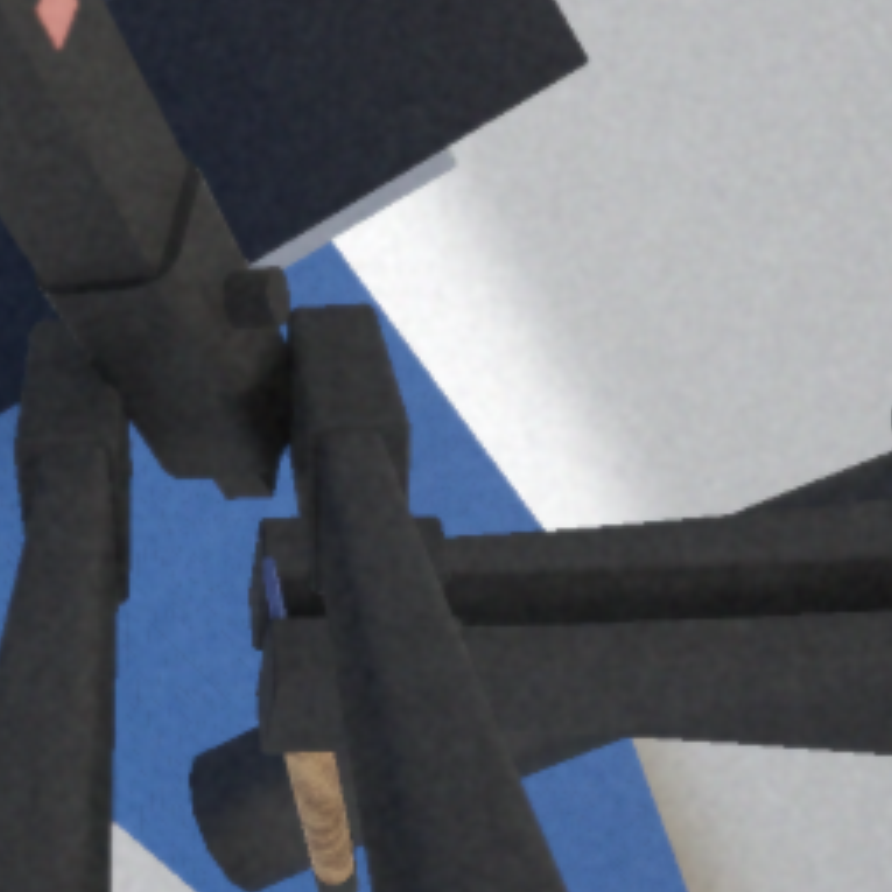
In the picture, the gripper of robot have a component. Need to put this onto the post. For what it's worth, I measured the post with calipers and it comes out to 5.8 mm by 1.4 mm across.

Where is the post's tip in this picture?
(269, 576)

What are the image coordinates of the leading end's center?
(257, 461)

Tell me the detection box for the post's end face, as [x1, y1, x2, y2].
[262, 556, 277, 596]

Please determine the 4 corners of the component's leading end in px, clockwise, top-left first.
(241, 424), (289, 422), (274, 499), (224, 501)

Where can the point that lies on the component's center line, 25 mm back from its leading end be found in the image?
(177, 326)

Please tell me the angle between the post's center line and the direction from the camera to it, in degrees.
33

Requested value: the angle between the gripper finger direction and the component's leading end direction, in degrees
71

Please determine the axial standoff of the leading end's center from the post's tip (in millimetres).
26

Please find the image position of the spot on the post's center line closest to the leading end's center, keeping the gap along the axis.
(243, 456)

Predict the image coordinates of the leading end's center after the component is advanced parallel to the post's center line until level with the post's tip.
(282, 580)

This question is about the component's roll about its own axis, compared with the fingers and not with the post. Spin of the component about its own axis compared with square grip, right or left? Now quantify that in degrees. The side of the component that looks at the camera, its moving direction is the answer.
15° left

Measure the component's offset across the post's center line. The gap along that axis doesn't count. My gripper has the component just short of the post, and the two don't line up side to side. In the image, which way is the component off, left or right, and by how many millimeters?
Right, 1 mm

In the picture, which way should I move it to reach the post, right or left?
left

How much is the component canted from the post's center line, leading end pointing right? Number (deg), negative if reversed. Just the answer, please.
12

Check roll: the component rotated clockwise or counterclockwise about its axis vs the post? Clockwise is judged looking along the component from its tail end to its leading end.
Clockwise

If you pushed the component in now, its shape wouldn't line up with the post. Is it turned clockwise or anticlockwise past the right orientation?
It's turned clockwise past it.

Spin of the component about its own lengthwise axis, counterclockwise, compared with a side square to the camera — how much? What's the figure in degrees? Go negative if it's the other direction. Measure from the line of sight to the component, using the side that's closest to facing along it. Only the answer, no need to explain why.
-35
